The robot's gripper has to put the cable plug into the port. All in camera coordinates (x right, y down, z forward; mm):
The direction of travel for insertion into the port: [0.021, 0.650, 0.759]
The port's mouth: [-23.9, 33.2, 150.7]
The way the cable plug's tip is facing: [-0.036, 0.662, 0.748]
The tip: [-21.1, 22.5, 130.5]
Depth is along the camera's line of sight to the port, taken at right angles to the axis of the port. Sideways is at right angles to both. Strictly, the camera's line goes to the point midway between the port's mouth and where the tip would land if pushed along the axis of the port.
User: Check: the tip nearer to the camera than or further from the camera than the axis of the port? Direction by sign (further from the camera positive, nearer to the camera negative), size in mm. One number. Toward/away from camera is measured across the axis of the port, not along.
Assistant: -5.9
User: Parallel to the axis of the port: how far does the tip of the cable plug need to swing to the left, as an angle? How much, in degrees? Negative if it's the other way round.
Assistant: -3
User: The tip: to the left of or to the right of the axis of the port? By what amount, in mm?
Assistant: Right, 1.4 mm
